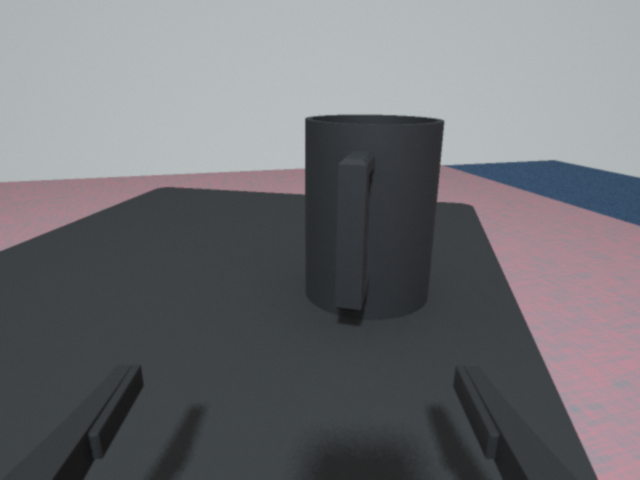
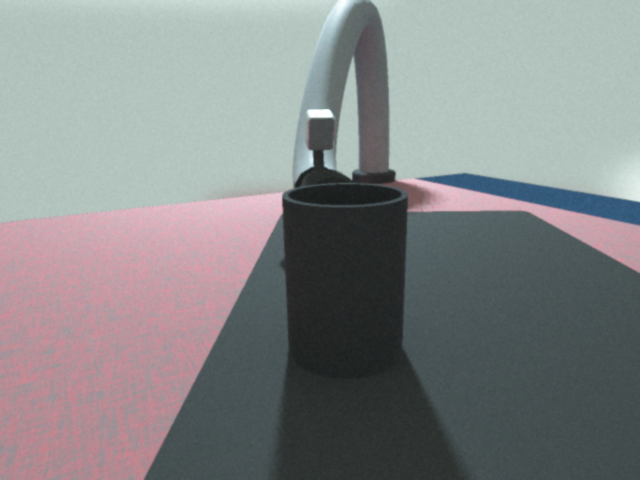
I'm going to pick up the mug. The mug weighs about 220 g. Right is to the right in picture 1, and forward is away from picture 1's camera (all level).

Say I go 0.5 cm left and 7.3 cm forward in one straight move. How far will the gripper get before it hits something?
All the way
